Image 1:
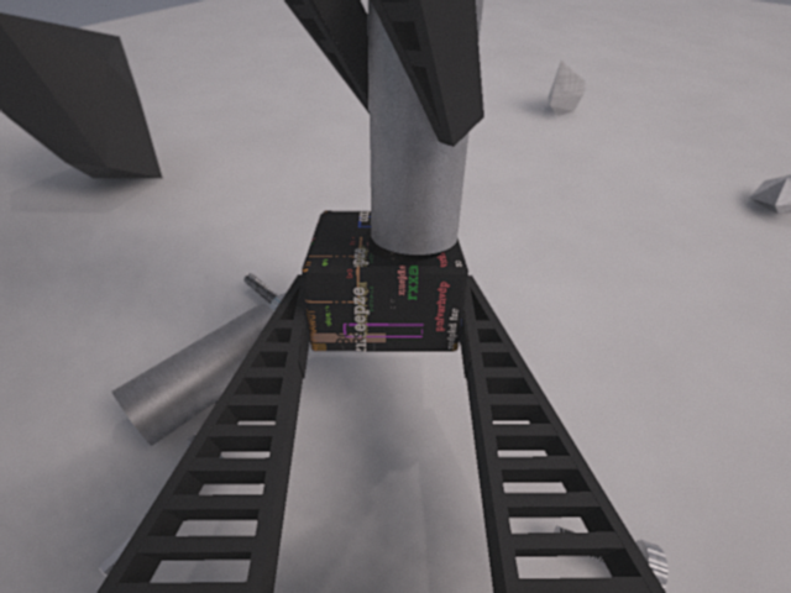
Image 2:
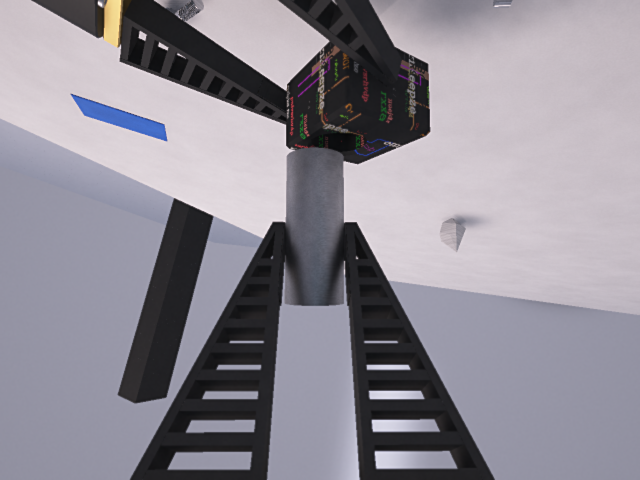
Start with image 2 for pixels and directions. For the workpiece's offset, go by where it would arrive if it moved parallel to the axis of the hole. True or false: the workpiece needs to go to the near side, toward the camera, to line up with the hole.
False
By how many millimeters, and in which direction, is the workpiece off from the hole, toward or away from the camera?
5 mm toward the camera
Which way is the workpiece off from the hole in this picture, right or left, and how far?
Left, 11 mm
